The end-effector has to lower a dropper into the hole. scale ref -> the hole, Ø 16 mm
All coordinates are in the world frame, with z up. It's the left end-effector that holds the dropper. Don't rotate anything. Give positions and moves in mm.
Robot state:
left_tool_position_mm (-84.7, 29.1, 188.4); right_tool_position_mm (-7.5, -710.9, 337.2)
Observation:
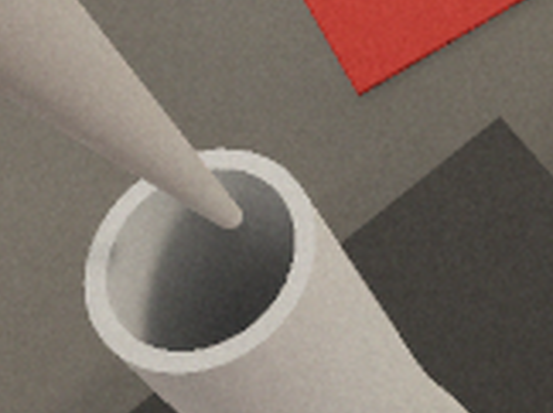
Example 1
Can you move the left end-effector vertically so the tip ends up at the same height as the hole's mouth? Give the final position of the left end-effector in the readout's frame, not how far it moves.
(-84.7, 29.1, 182.3)
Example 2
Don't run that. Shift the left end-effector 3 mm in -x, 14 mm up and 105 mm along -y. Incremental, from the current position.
(-3.0, -105.0, 14.0)
